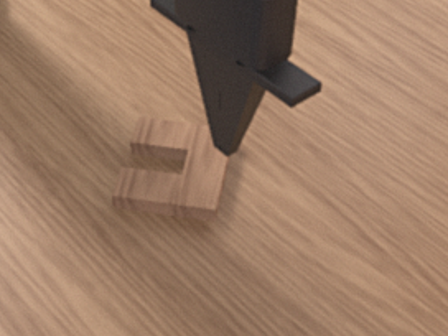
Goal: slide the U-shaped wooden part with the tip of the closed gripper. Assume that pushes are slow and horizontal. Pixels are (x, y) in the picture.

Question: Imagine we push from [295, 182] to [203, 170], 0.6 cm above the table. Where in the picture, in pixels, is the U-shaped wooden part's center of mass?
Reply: [179, 167]

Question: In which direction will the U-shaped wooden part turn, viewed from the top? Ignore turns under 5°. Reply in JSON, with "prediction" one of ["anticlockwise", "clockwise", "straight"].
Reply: {"prediction": "straight"}
